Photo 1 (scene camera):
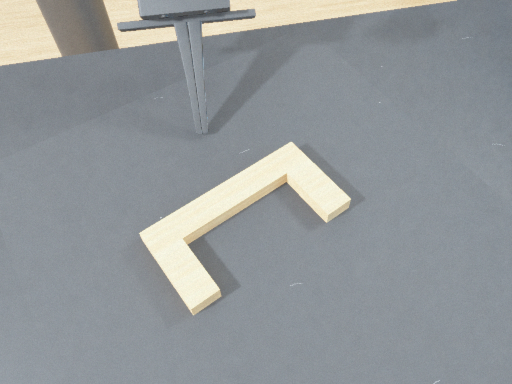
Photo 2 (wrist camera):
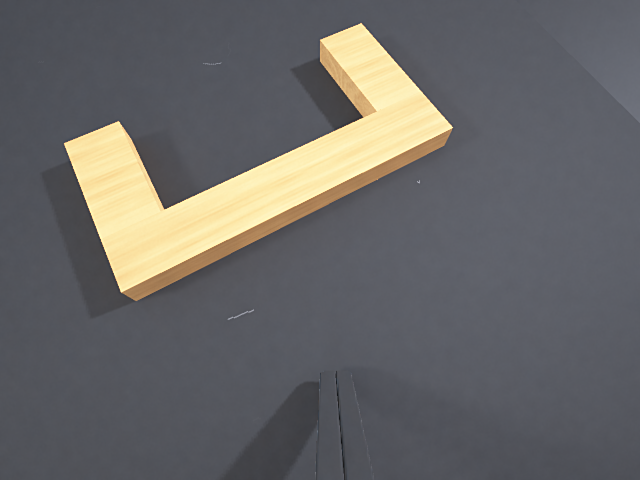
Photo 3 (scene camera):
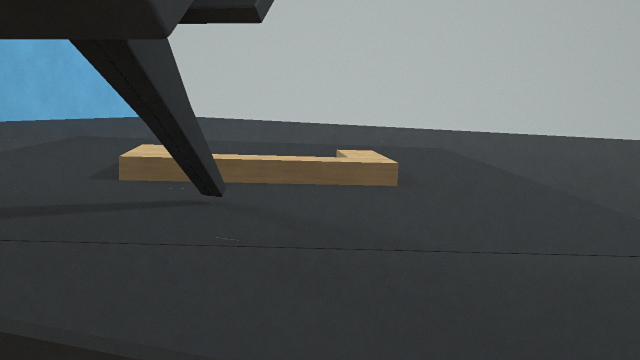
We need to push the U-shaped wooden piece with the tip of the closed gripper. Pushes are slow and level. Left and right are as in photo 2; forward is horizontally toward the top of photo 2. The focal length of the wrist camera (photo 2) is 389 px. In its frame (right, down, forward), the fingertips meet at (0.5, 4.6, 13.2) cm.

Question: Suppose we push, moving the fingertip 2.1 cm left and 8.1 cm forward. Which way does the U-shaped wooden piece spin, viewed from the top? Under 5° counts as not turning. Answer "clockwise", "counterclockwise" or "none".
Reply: none

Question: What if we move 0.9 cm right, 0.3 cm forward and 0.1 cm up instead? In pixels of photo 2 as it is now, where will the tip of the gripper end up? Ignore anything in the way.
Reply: (361, 365)
